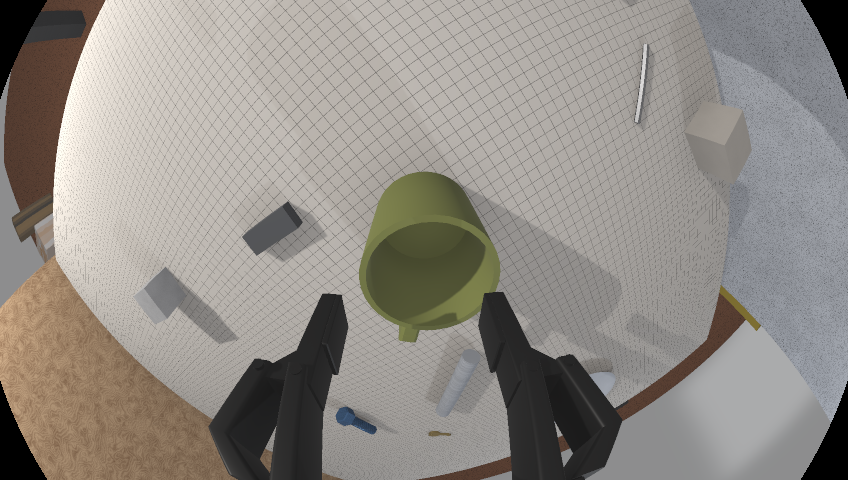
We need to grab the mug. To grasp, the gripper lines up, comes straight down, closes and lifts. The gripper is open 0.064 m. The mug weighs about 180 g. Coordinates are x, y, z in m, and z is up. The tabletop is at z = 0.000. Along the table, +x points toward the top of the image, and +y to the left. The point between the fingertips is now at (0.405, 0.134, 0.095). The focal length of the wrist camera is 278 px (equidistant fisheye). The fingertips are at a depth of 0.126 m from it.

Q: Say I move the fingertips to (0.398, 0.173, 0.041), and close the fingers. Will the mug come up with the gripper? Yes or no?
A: Yes

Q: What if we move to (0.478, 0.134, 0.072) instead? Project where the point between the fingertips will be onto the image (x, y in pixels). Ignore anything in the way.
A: (409, 139)

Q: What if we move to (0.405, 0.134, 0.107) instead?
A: (413, 329)
